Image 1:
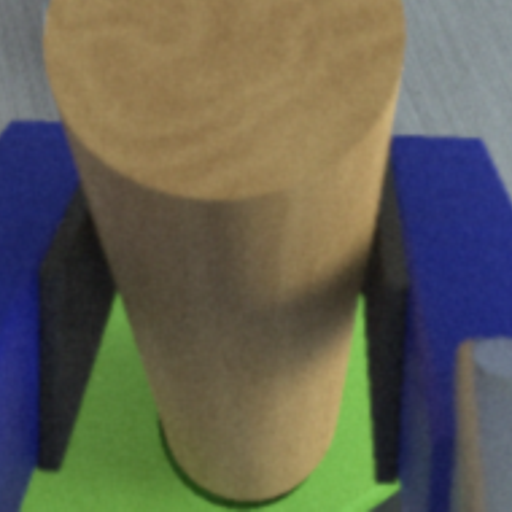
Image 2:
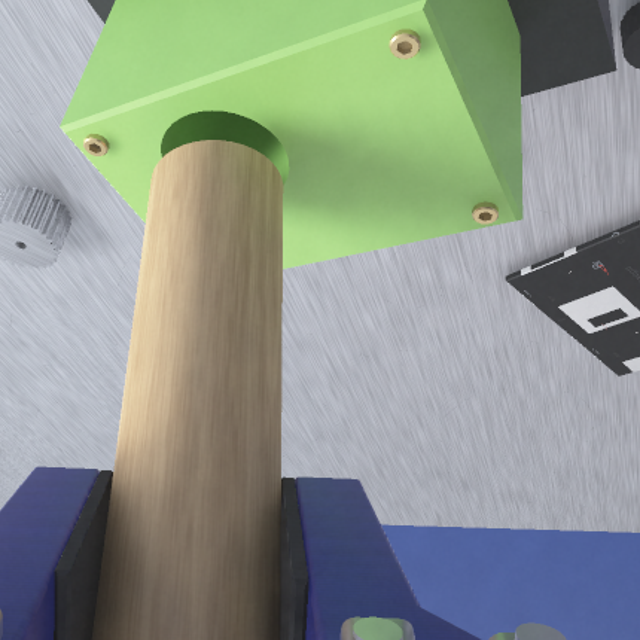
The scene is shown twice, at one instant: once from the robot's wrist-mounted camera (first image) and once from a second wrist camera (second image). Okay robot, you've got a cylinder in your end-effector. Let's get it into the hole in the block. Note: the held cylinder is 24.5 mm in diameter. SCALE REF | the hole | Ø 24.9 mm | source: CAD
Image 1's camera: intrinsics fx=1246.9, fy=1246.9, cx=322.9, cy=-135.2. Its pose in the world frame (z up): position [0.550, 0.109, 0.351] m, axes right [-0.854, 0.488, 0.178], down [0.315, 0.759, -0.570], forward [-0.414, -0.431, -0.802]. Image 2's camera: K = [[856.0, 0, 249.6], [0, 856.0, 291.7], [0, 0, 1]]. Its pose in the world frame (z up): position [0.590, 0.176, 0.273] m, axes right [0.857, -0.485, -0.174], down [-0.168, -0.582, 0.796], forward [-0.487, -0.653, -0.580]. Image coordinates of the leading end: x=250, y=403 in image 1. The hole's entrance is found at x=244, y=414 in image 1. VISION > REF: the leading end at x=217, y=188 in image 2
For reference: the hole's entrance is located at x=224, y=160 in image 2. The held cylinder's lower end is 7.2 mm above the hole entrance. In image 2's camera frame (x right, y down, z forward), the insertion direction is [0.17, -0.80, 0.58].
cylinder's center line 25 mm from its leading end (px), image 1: x=247, y=356
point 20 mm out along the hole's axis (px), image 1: x=263, y=381
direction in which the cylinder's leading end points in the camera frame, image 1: [-0.03, 0.58, 0.81]
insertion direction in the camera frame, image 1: [-0.18, 0.57, 0.80]
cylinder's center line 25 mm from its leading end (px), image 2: x=209, y=297
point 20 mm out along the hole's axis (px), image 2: x=203, y=240
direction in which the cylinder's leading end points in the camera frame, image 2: [0.03, -0.81, 0.58]
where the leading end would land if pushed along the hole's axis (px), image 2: x=224, y=160
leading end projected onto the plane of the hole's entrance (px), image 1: x=244, y=414
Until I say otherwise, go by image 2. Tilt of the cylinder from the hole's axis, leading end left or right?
left
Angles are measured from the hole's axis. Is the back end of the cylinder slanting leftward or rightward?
It slants rightward.
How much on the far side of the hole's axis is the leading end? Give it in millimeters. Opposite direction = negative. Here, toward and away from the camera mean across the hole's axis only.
0
